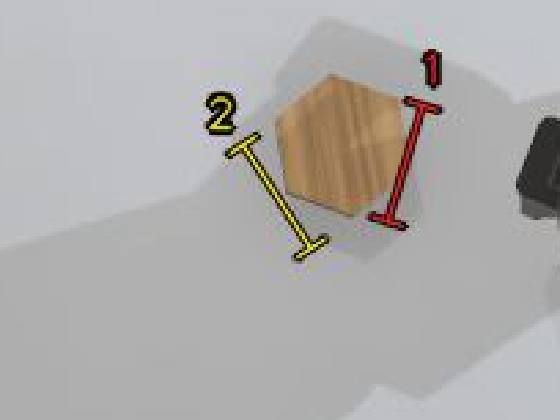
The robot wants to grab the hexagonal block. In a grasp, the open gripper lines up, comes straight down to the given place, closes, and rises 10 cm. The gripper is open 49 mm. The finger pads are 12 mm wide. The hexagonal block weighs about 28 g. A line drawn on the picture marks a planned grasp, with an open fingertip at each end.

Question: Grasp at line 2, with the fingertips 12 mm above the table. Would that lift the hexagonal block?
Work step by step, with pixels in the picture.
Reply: Open fingertips: (242, 145) and (311, 248)
Way in: clear.
The fingers overlap it by 10 mm from their tips.
They meet a corner or a slope.
That's too steep for friction to hold.
Answer: No.
